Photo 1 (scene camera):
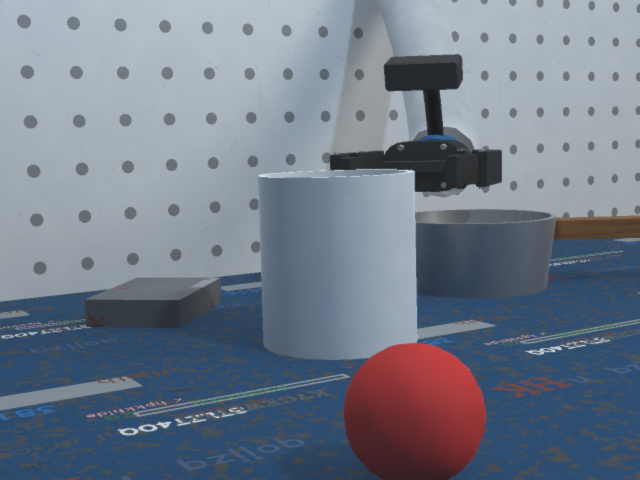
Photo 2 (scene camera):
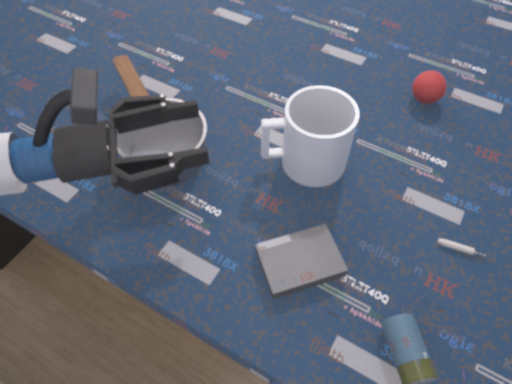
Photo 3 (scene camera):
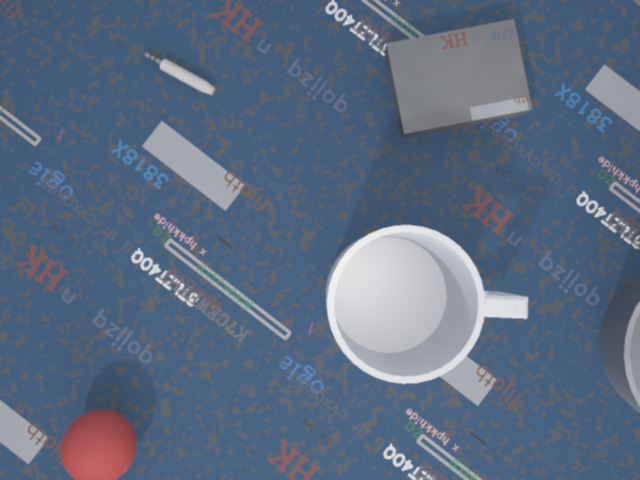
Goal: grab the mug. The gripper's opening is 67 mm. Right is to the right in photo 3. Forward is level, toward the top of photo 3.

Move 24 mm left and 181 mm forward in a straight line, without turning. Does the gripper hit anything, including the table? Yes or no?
No
